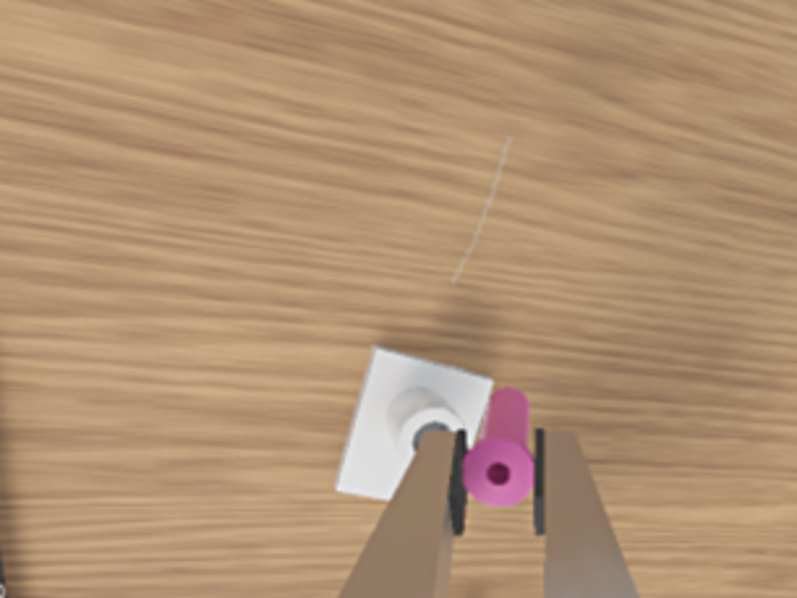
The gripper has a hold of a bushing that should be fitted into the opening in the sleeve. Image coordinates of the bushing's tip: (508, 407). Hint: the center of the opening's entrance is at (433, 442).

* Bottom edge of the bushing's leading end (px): (508, 427)
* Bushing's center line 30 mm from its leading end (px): (499, 470)
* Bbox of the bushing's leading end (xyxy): [487, 386, 529, 427]
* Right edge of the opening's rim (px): (455, 439)
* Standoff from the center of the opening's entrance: 2.6 cm
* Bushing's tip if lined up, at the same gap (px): (464, 487)
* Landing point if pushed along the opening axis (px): (471, 371)
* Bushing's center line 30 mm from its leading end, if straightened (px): (569, 466)
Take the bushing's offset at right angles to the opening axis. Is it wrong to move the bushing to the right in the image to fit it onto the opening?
Yes
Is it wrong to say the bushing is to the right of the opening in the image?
No
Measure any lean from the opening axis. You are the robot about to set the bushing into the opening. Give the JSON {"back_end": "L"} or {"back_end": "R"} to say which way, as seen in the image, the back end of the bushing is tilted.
{"back_end": "L"}
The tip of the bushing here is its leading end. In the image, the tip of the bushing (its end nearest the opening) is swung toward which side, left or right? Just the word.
right
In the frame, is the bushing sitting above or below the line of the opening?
Above
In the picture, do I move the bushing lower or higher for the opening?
Move it lower in the picture.
